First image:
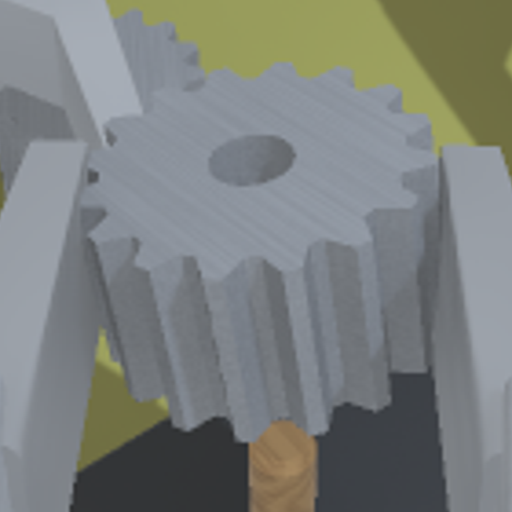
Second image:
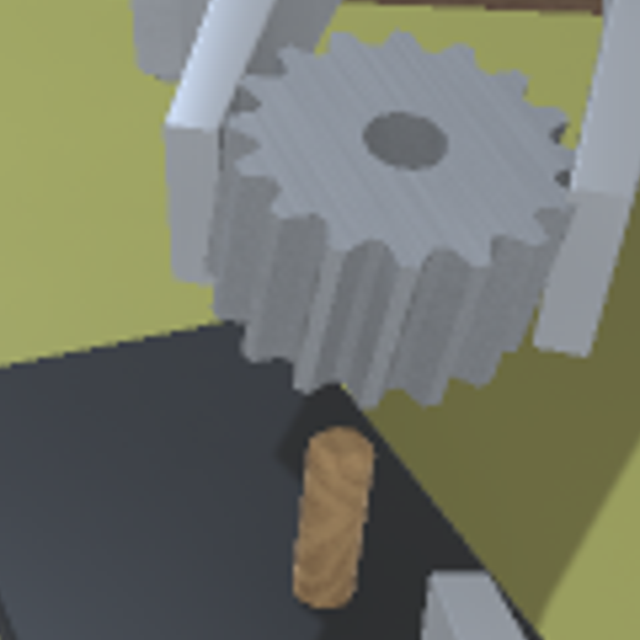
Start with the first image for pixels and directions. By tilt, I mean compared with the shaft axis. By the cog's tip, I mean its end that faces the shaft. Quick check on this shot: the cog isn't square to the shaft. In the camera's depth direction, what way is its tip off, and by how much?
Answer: Toward the camera, 11.4°
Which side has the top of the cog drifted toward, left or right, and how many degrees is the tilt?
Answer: Left, 6.9°
